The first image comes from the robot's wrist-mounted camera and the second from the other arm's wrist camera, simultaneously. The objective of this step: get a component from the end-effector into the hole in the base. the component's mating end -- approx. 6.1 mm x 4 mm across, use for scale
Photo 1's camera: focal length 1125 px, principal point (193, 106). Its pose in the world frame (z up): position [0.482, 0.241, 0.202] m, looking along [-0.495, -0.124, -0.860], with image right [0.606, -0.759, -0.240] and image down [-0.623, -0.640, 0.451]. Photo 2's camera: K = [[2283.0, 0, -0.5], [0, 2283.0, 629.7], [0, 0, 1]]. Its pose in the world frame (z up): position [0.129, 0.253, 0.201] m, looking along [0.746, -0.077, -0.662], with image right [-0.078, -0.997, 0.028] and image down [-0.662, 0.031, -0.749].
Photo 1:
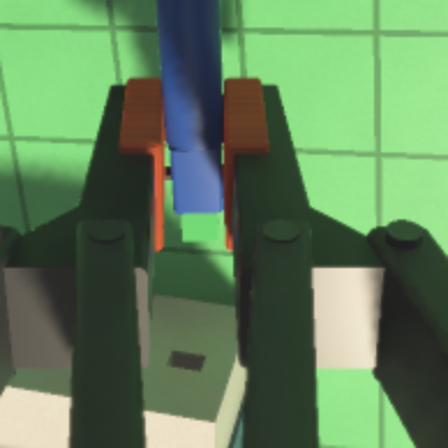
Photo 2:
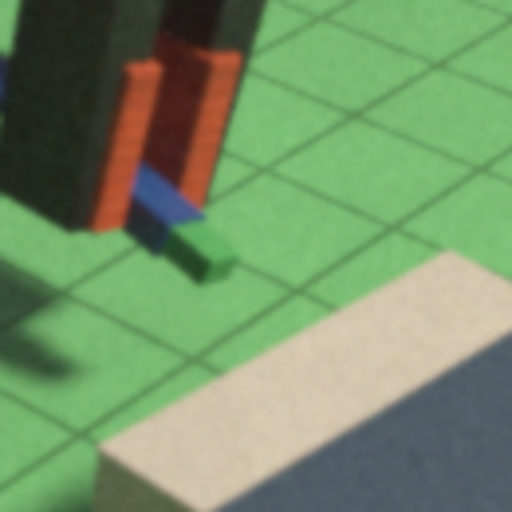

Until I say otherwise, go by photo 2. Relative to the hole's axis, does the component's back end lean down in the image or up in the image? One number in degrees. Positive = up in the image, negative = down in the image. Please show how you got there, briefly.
Tip at (220, 270)
10 mm back along its center line: (166, 225)
If it were straight, that would be at (163, 238)
The difference has a component of 13.1 px up in the image
At about 7.89 px/mm, that's 13.1 / 7.89 = 1.7 mm
Its back end leans asin(1.7 / 10) = 10° that way, so its tip points down in the image
Answer: 10

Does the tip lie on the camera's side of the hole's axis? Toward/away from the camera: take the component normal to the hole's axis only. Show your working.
Photo 2: tip at (220, 270), hole at (383, 380)
Photo 1: tip at (200, 232), hole at (186, 360)
Let g be the gap along the axis, d the offset away from photo 2's camera, and s the offset downward in photo 2
s ≈ -1.8 mm
In photo 2 it looks 24.8 mm out along the axis: 0.89 g - 0.47 d = 24.8
In photo 1 it looks 2.5 mm across the axis (right is positive): 0.91 d - 0.42 s = 2.5
Solving: g = 28.9 mm, d = 1.9 mm
Answer: No

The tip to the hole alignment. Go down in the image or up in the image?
Down

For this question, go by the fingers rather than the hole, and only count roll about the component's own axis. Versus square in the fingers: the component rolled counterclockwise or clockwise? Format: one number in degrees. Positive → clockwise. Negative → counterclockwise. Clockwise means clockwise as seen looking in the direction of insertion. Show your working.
Across its tip, its midline runs from (214, 283) to (226, 257)
Square in the fingers, that would run from (214, 283) to (226, 257)
So it's rolled about 0°
Answer: 0

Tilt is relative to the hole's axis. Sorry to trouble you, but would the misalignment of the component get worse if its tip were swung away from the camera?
Yes
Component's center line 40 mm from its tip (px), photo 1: (189, 46)
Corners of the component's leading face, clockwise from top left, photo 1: (182, 225), (217, 223), (218, 240), (182, 242)
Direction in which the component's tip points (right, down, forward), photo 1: [0.04, 0.77, 0.63]
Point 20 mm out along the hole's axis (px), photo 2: (259, 309)
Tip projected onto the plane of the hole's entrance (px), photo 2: (397, 370)
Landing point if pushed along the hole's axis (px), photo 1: (200, 363)

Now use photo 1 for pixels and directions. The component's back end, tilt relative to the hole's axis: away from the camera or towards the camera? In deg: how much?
Towards, 12°
